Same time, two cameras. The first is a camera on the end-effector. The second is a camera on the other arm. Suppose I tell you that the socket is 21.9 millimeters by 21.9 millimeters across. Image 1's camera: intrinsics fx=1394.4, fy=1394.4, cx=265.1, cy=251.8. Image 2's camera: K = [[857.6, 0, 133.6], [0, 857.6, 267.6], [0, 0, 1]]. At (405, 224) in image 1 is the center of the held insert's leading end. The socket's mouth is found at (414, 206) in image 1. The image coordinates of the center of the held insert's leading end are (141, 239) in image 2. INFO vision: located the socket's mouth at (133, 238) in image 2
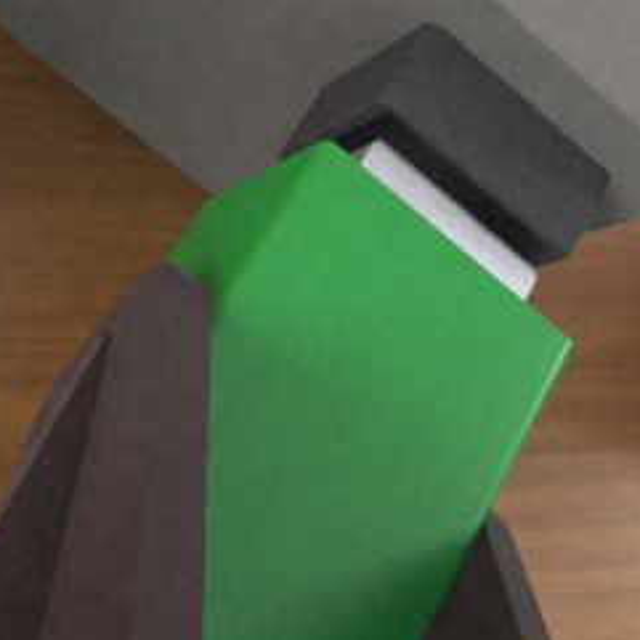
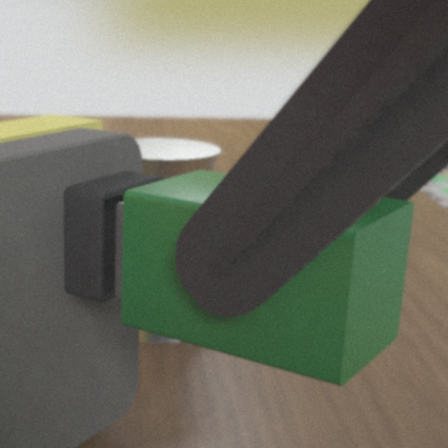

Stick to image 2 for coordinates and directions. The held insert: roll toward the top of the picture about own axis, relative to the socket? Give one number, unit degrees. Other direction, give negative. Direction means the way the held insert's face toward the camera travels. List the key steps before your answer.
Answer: Across its tip, its midline runs from (140, 282) to (143, 196)
Matched to the socket, that would run from (140, 282) to (142, 196)
So it's rolled about 1° toward the top of the picture
Answer: 1
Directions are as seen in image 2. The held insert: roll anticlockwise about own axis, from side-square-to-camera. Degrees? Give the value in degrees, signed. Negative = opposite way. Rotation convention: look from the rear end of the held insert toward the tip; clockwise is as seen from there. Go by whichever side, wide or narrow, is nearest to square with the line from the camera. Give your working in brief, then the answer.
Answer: Across its tip, its midline runs from (140, 282) to (143, 196)
Square to the camera, that would run from (132, 283) to (151, 196)
So it's rolled about 19° anticlockwise
Answer: 19
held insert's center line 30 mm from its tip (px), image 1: (259, 467)
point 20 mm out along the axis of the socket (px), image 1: (321, 362)
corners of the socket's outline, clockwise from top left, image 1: (289, 165), (387, 112), (552, 251), (437, 285)
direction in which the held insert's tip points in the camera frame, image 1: [0.50, -0.78, 0.38]
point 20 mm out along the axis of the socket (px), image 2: (208, 253)
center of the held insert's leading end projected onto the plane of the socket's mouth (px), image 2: (133, 238)
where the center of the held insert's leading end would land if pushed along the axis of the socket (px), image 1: (415, 207)
